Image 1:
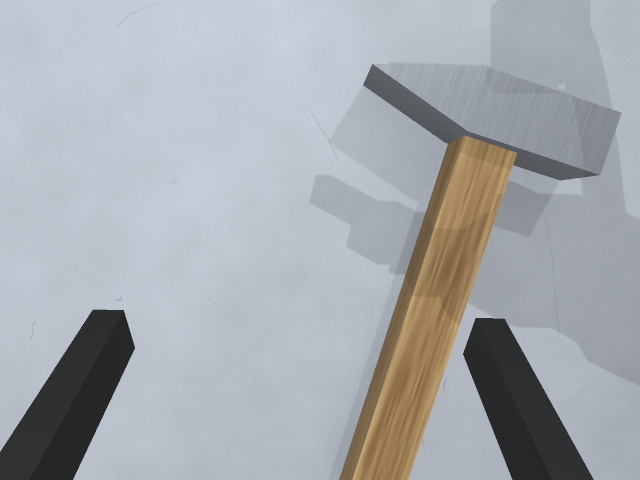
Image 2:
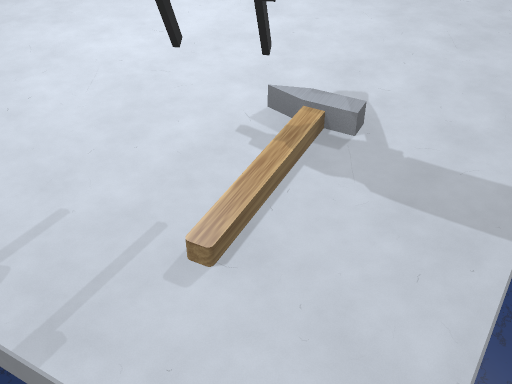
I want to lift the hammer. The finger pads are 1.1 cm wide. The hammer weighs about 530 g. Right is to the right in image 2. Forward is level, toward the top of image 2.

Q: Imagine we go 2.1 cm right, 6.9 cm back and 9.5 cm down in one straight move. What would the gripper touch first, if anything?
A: Nothing
